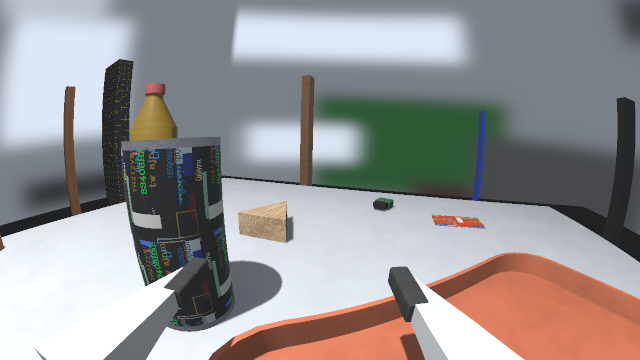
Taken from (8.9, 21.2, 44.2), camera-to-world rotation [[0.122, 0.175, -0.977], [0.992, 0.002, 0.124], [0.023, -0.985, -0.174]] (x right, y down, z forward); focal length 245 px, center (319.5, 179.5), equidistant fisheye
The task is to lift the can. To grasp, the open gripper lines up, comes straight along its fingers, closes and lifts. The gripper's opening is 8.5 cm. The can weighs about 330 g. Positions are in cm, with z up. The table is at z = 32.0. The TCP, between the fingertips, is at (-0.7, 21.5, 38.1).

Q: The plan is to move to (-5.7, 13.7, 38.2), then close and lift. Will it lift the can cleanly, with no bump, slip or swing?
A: Yes

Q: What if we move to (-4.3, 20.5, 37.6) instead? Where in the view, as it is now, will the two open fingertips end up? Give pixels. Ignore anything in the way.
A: (211, 243) and (349, 251)
